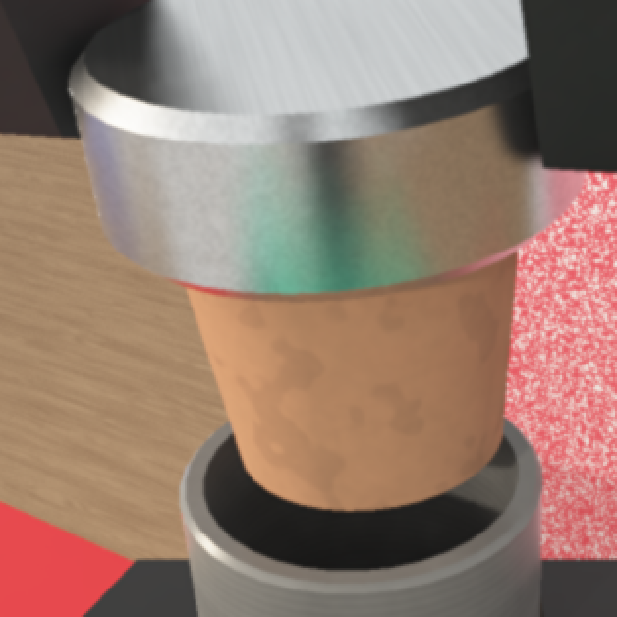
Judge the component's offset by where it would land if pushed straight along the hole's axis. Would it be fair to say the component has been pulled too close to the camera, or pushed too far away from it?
pushed

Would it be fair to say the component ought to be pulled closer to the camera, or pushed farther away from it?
pulled

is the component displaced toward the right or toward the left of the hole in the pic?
toward the right

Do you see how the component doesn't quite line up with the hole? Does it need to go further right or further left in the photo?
It needs to go further left.

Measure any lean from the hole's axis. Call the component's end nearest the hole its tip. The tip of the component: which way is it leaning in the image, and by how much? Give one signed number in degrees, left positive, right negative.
-2°

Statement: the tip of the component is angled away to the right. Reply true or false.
true
